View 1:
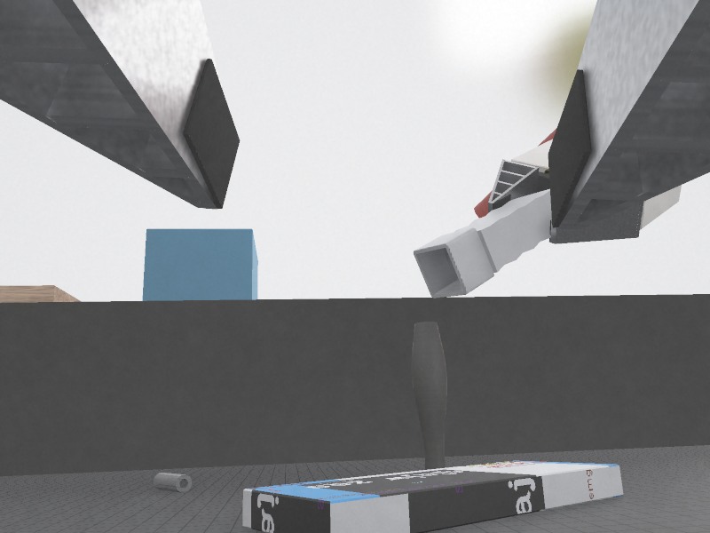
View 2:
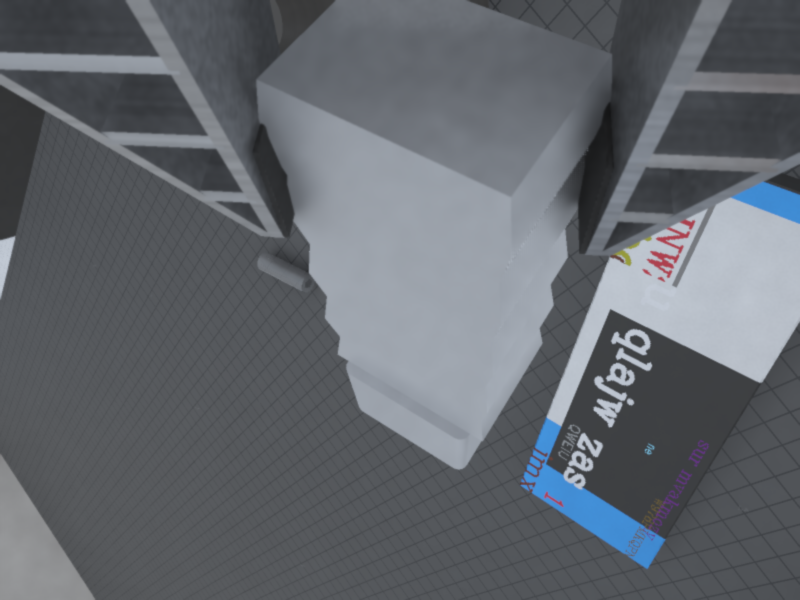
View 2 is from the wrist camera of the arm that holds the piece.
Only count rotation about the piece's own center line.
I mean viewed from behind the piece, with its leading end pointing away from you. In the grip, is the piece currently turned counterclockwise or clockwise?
clockwise
